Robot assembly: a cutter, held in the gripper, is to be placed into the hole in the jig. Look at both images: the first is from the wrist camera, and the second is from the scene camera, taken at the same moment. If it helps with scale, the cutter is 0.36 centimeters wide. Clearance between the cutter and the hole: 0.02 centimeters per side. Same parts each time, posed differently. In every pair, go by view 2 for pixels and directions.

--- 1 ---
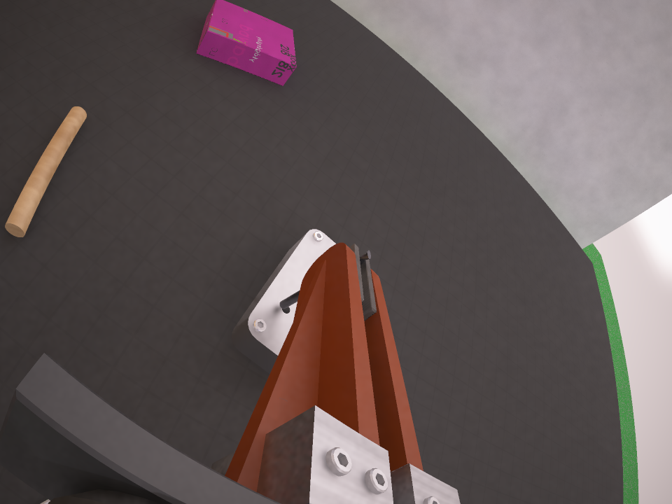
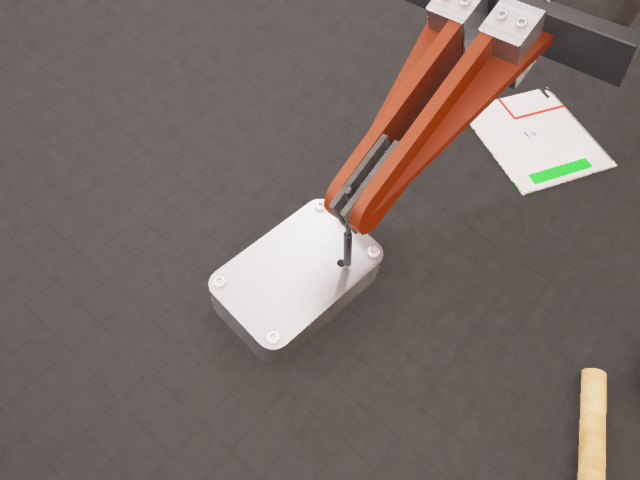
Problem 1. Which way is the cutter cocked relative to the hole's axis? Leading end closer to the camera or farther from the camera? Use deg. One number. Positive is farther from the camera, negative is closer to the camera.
0
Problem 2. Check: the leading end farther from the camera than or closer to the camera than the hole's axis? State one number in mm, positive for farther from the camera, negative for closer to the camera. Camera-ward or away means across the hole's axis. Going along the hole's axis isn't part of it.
-0.6
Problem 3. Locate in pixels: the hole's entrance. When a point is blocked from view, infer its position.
(341, 263)
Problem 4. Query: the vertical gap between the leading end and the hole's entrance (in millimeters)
2.0 mm

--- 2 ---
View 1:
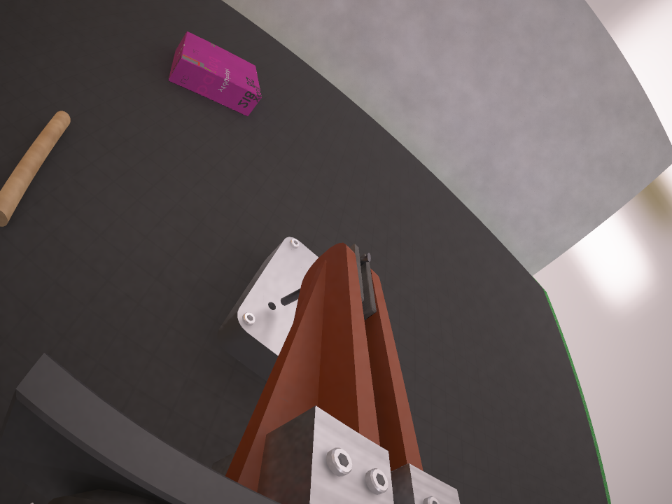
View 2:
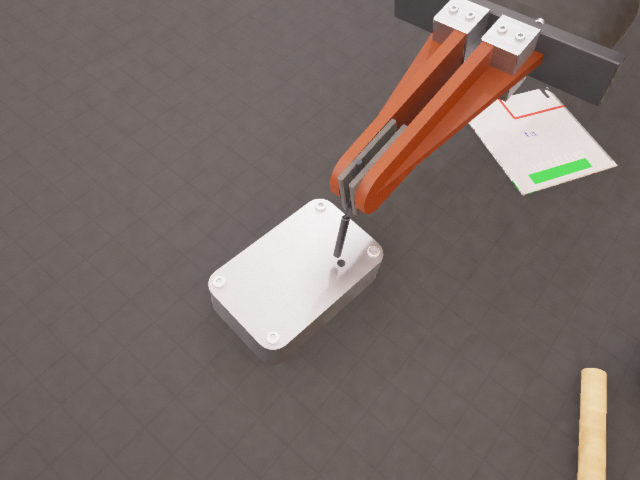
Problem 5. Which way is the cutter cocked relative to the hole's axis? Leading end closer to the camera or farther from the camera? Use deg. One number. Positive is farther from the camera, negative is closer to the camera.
-13
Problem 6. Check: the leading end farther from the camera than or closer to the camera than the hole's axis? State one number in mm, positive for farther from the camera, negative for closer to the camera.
0.3
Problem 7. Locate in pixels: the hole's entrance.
(341, 263)
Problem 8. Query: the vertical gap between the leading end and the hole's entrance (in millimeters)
4.9 mm

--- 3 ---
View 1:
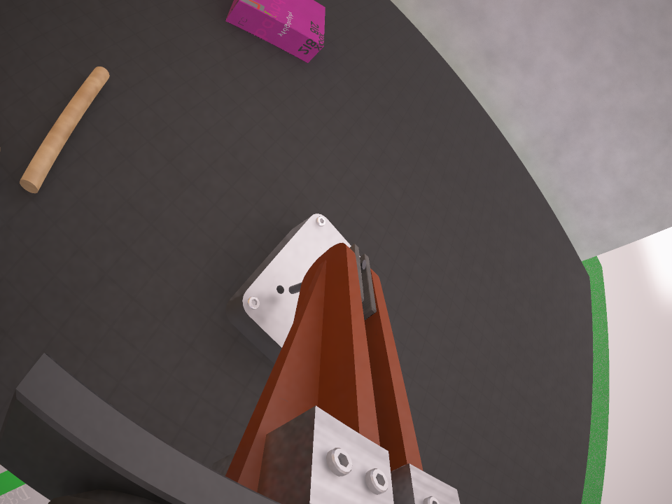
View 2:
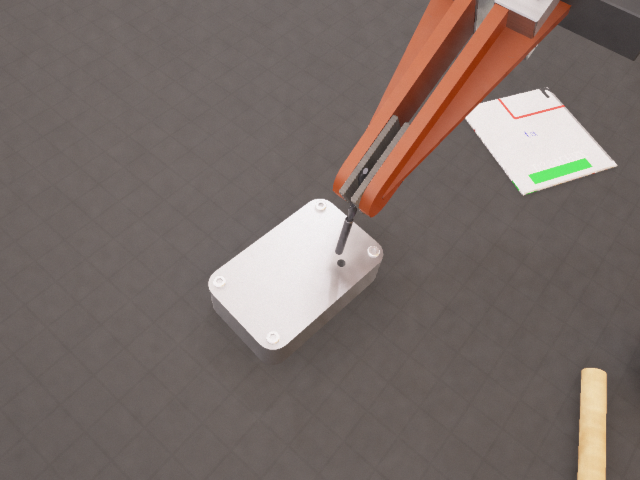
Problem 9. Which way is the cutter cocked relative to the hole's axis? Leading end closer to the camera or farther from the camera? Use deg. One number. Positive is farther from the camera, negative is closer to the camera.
-5
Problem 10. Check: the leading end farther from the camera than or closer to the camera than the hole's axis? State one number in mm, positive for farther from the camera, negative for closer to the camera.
1.4
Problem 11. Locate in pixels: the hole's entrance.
(341, 263)
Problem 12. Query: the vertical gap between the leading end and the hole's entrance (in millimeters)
6.3 mm

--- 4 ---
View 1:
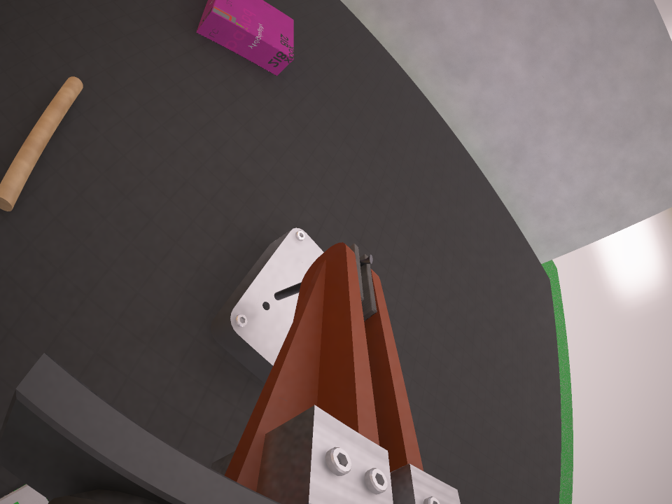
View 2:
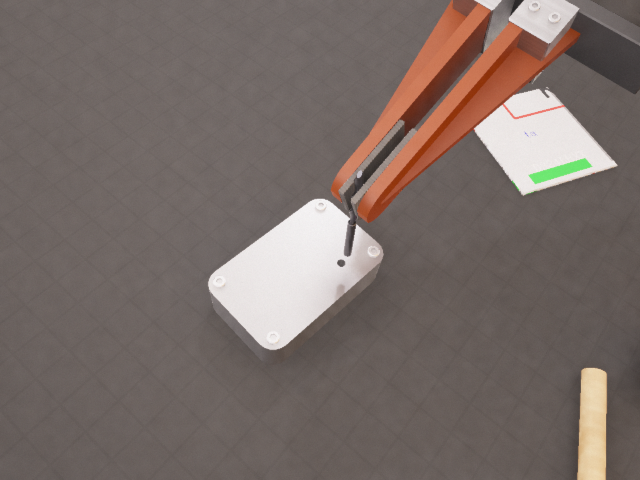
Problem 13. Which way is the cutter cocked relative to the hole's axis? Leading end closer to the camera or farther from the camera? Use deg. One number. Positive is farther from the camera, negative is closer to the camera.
-1
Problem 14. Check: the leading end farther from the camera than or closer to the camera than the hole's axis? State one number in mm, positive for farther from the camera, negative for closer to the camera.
-1.0
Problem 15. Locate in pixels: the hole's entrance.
(341, 263)
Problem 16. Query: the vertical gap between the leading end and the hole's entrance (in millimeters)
10.4 mm

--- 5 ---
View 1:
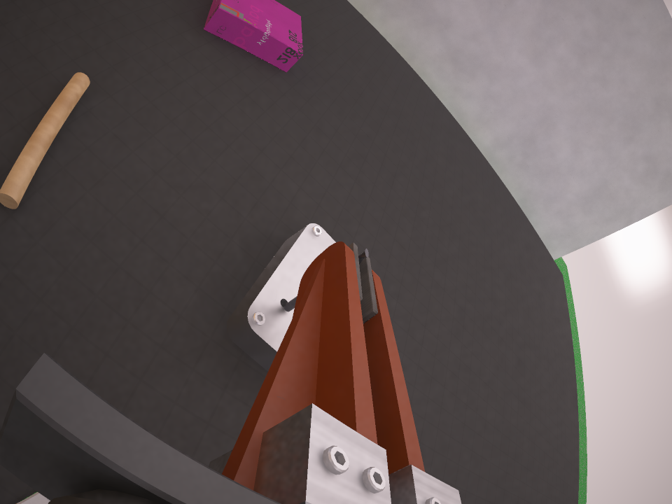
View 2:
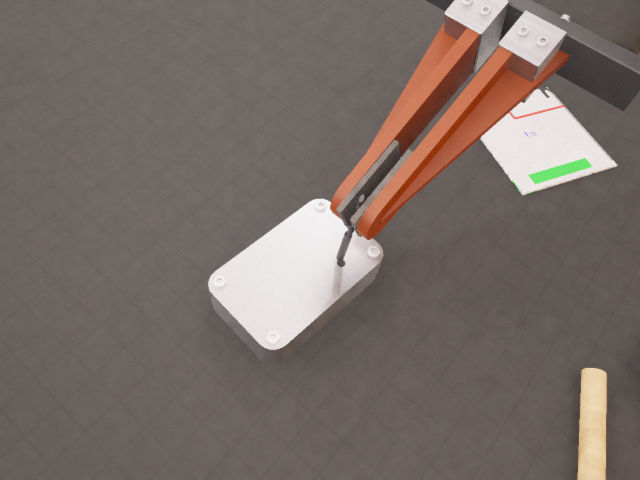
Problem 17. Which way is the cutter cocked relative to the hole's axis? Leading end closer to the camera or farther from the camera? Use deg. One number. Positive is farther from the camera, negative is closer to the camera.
5
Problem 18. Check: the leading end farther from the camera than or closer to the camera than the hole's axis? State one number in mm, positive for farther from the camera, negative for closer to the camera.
2.1
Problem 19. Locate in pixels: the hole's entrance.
(341, 263)
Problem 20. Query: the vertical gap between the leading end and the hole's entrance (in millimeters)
0.5 mm

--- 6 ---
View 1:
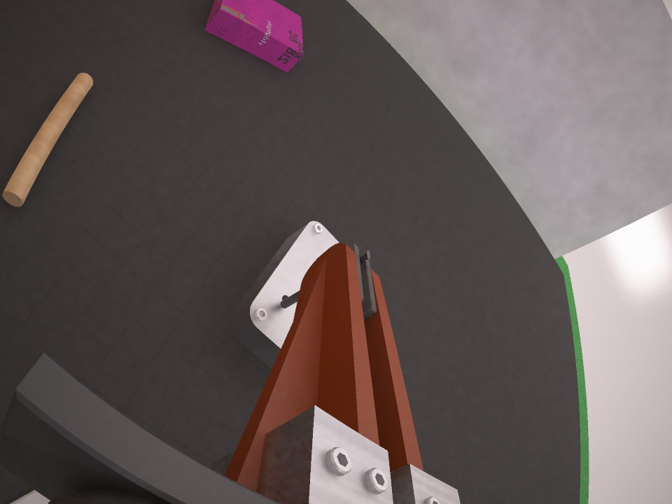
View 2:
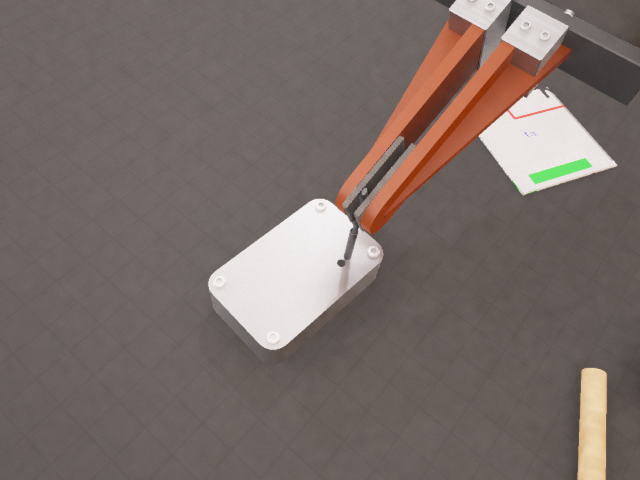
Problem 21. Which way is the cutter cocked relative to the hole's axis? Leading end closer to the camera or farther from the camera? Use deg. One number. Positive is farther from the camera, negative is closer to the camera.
2
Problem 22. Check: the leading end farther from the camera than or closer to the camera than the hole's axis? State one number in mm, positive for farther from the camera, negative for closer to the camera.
3.2
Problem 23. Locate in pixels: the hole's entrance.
(341, 263)
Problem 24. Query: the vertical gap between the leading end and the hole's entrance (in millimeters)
1.0 mm
